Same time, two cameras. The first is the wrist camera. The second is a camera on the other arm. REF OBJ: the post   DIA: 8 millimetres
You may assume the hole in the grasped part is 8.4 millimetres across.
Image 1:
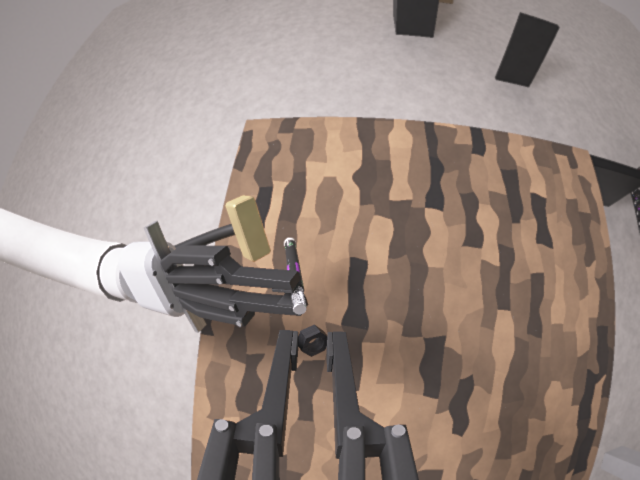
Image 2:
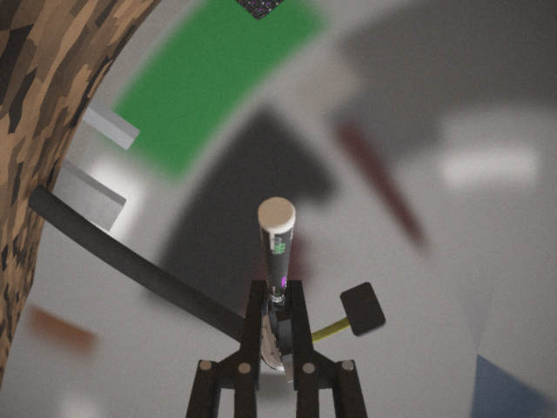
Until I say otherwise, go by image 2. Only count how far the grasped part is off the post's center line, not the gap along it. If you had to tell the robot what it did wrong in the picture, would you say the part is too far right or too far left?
I'd say it's too far right.
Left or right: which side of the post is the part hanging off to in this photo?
right
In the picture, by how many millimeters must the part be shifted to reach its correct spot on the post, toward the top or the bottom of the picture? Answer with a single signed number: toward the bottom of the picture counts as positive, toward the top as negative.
+3.1 mm
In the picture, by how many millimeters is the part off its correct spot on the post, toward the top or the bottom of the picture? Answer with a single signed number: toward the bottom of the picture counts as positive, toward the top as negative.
-3.1 mm
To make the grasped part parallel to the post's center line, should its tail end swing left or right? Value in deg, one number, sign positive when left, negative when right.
-1.7
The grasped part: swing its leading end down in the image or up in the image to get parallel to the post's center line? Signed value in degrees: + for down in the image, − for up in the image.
-17.5
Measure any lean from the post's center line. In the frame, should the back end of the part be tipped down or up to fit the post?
down
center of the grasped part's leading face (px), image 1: (309, 336)
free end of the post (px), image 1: (299, 309)
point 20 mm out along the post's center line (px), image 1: (303, 332)
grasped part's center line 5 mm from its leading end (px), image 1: (314, 342)
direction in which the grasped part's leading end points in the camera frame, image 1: [-0.43, -0.31, 0.85]
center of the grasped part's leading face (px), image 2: (282, 301)
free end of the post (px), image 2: (276, 296)
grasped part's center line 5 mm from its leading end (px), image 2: (281, 300)
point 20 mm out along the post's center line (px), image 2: (276, 302)
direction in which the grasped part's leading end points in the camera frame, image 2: [0.03, -0.27, -0.96]
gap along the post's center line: 29.1 mm
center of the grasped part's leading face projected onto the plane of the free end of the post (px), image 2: (283, 291)
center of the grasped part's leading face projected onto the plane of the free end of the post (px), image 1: (303, 302)
